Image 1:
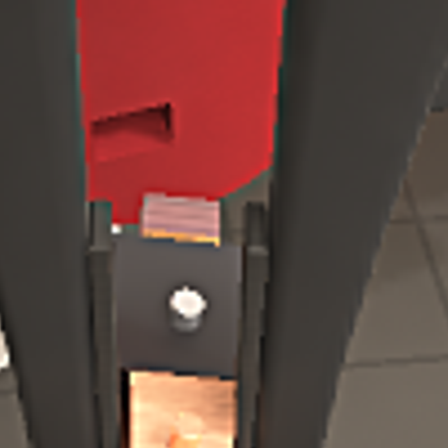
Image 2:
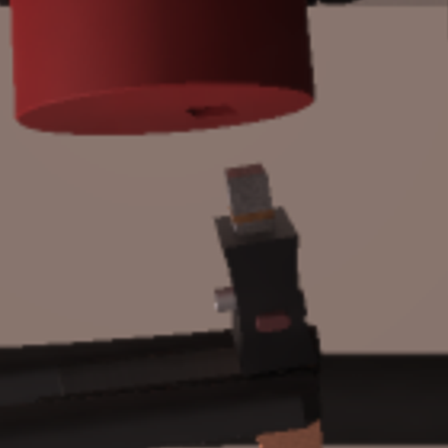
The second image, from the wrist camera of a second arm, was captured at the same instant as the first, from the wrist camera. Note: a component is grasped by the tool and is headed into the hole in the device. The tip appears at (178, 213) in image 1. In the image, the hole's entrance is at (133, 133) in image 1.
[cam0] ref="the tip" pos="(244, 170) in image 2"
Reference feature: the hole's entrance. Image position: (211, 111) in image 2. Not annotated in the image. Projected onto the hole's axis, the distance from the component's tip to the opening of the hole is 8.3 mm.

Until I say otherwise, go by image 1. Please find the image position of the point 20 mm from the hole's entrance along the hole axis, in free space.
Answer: (187, 277)
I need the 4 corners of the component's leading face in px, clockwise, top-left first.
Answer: (144, 192), (219, 201), (211, 233), (138, 225)
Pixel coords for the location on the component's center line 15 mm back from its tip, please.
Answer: (177, 333)
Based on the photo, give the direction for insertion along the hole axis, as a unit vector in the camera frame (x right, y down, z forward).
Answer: [-0.29, -0.81, 0.51]
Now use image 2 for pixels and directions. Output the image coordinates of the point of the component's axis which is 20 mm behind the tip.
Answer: (269, 323)
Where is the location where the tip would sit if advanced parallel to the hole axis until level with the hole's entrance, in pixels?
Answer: (239, 106)
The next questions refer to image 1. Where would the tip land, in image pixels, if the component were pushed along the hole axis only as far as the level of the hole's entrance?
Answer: (156, 156)
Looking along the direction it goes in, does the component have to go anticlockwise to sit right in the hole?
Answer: Yes
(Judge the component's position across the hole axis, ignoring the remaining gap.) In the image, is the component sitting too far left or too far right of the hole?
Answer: Right
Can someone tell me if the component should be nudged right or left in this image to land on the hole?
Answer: It should be nudged left.
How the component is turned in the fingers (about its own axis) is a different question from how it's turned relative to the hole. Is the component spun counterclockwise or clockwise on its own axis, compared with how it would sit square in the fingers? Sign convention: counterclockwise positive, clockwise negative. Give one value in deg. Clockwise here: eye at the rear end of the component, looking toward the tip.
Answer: -8.3
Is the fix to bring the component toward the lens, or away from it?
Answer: Toward the lens, 4 mm.
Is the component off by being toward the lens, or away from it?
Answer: Away from the lens, 4 mm.
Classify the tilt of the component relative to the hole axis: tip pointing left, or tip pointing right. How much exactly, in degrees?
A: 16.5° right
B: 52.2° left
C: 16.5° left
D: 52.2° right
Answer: A
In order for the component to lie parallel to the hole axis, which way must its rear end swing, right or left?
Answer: Right
